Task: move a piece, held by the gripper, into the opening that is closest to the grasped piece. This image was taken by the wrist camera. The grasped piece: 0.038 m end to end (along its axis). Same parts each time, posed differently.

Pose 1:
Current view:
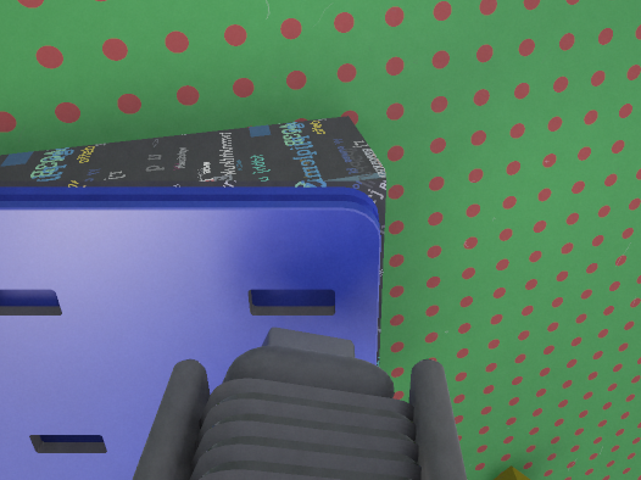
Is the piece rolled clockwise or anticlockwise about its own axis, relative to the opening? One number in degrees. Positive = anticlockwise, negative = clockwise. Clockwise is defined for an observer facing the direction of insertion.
-20
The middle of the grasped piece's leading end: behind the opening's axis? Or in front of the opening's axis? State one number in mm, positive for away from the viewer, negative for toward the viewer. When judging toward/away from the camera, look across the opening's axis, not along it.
+3.5
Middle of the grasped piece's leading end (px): [307, 342]

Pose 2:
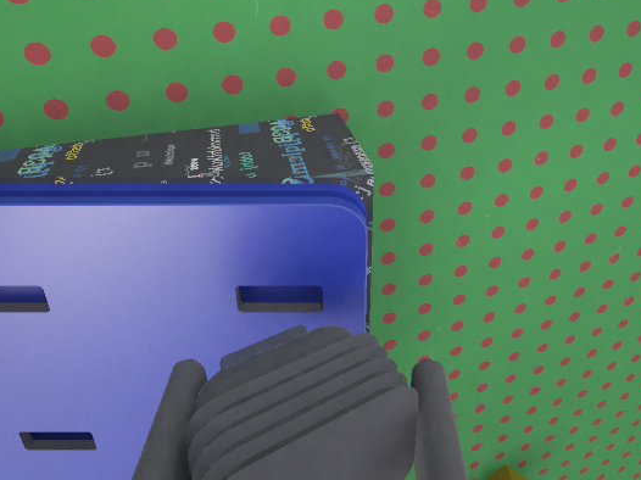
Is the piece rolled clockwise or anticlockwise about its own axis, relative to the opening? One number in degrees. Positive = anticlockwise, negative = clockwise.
0
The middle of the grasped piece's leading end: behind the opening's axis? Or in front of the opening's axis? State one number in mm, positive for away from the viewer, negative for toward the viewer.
+7.7
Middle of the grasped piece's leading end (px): [263, 352]

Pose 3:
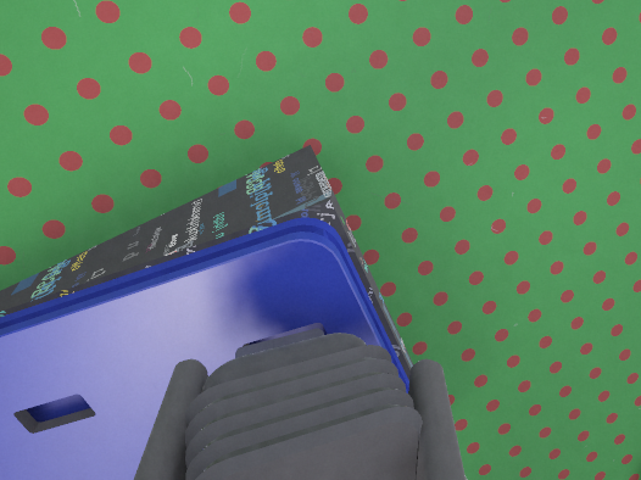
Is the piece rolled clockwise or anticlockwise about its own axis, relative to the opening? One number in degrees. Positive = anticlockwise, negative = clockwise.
-22
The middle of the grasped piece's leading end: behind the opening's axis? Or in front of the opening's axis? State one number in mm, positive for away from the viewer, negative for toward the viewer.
-3.1
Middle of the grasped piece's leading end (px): [280, 349]

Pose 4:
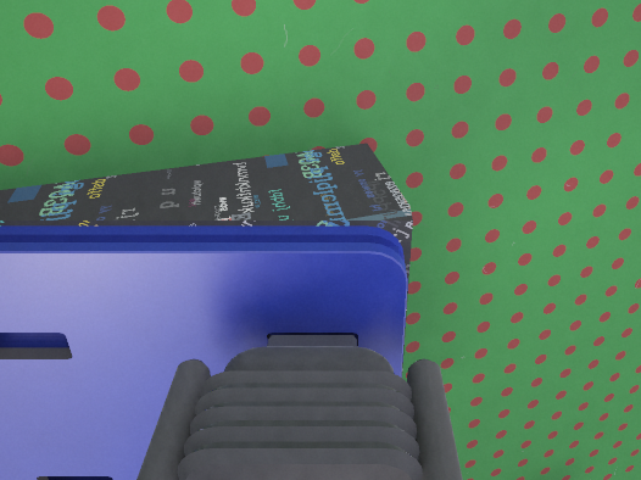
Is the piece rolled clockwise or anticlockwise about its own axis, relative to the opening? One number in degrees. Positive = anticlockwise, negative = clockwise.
0
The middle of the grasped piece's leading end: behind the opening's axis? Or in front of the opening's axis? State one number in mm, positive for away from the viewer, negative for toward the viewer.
0.0
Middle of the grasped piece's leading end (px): [313, 346]

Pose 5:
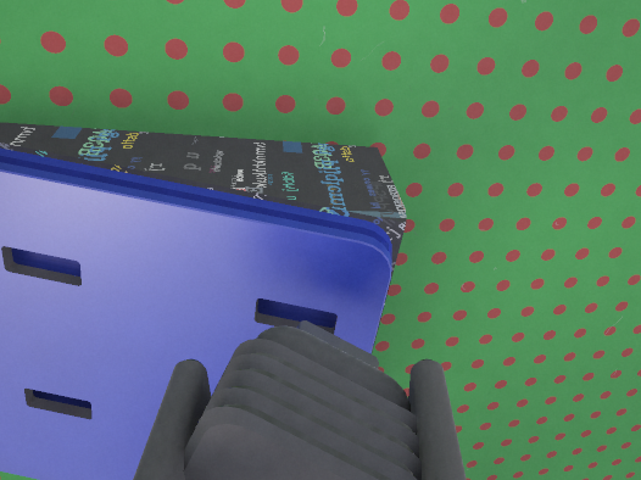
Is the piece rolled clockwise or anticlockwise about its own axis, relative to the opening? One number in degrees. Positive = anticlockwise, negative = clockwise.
-15
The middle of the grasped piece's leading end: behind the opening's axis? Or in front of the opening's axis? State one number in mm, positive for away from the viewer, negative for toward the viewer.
-5.0
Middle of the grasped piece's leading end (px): [334, 348]
